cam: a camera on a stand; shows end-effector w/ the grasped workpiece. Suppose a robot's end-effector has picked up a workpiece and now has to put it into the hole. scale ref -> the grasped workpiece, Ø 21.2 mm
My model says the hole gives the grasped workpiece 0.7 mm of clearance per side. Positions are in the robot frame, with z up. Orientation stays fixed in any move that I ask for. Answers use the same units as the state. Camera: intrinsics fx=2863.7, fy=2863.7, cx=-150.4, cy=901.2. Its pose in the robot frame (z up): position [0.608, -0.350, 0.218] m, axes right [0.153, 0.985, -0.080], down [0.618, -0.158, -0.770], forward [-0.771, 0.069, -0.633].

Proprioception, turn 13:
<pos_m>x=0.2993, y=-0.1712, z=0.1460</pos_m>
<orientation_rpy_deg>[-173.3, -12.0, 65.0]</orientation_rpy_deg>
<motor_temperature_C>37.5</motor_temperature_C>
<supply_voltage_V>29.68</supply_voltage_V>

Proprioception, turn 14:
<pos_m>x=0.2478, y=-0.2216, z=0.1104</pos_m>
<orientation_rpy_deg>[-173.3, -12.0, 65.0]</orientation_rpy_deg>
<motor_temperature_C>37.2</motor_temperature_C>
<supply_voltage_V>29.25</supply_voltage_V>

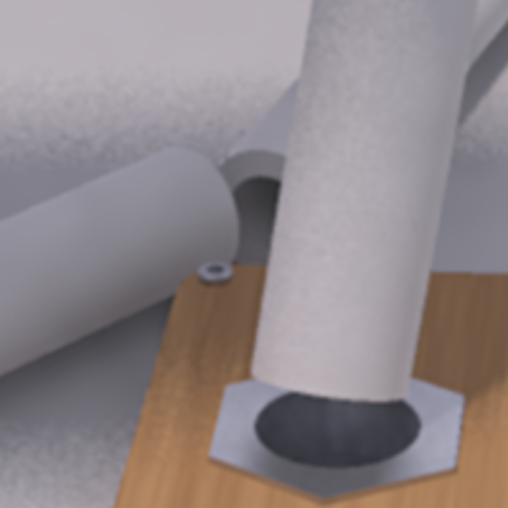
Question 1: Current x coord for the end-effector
0.2478 m
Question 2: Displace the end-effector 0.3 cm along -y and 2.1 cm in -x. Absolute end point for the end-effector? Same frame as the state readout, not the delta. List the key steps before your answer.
Now at x=0.2478, y=-0.2216, z=0.1104
Move by x=-0.0210, y=-0.0030, z=0.0000
x: 0.2478 - 0.0210 = 0.2268
y: -0.2216 - 0.0030 = -0.2246
z: 0.1104 + 0.0000 = 0.1104
So: x=0.2268, y=-0.2246, z=0.1104
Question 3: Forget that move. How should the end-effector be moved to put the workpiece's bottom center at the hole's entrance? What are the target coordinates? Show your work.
Now at x=0.2478, y=-0.2216, z=0.1104
Move by x=0.0012, y=0.0010, z=-0.0060
x: 0.2478 + 0.0012 = 0.2490
y: -0.2216 + 0.0010 = -0.2206
z: 0.1104 - 0.0060 = 0.1044
So: x=0.2490, y=-0.2206, z=0.1044
